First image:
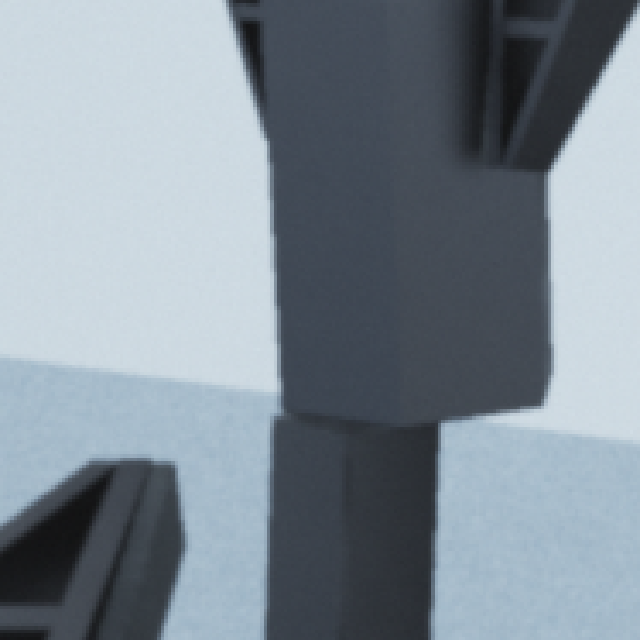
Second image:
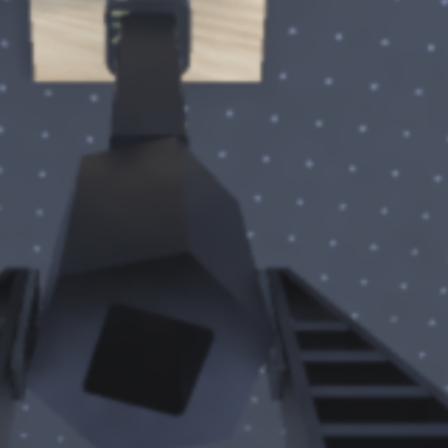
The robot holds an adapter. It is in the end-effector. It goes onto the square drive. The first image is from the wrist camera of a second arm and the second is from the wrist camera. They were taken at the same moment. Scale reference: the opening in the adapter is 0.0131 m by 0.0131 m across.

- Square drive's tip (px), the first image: [356, 419]
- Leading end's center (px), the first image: [421, 393]
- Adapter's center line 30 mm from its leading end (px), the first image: [410, 103]
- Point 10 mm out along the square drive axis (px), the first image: [360, 320]
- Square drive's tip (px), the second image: [148, 170]
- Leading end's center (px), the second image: [146, 220]
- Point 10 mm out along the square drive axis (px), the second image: [149, 199]
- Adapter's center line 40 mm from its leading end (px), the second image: [147, 354]
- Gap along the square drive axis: 2.0 mm
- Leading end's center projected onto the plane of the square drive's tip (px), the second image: [146, 214]
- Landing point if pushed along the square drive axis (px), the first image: [420, 412]
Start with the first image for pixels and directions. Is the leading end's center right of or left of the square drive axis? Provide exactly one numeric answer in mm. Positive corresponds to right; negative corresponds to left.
6.4
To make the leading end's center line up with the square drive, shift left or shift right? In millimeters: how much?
Left, 6.4 mm
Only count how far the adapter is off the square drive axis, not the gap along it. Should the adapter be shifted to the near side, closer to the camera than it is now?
Yes
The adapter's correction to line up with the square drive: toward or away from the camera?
Toward
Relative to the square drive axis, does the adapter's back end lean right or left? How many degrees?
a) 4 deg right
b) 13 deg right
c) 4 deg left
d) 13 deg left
c
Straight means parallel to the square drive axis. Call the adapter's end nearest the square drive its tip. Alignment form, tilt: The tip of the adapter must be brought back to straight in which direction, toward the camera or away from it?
The tip must be brought back 4° toward the camera.
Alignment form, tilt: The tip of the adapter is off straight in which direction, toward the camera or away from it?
The tip is off straight by 4° away from the camera.
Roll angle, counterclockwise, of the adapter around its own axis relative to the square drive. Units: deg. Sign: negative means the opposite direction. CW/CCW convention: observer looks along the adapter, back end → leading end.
-18
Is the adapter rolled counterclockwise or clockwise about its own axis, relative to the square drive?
Clockwise
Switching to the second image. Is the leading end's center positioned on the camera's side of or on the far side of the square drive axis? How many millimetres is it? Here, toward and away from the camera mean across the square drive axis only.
Far side, 8.2 mm
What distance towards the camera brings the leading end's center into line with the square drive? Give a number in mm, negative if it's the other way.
8.2
